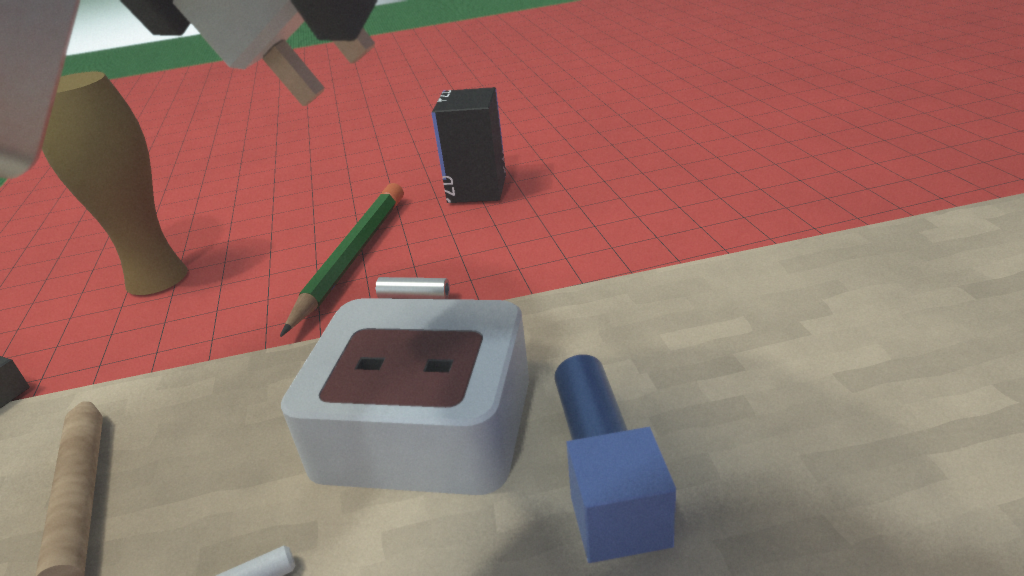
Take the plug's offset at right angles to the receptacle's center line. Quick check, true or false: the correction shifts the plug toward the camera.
True
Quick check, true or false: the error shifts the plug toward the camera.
False
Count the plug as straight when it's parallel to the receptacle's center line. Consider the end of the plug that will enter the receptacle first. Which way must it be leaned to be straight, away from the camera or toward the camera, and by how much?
Away from the camera, 17°
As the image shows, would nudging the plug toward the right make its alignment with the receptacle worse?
Yes
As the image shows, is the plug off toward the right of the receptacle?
Yes
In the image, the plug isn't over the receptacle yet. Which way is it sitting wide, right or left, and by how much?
Right, 1.1 mm
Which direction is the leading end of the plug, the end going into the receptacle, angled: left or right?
right
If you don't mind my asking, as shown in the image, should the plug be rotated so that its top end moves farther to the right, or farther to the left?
Its top end should move 27° farther to the right.
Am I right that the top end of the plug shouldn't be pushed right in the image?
No
